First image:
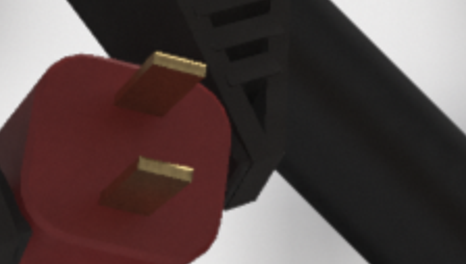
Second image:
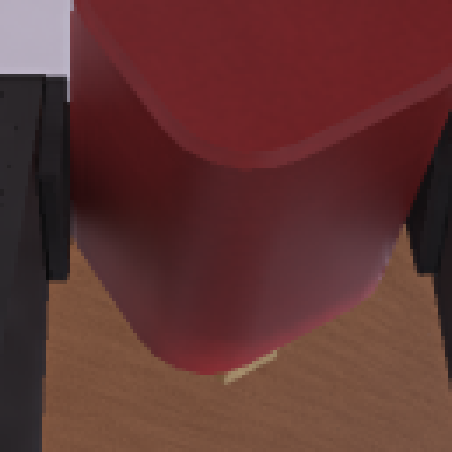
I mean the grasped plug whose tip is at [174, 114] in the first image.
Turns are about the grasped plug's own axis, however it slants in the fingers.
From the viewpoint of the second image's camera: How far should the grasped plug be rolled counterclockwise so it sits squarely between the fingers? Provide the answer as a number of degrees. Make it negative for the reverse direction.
-31
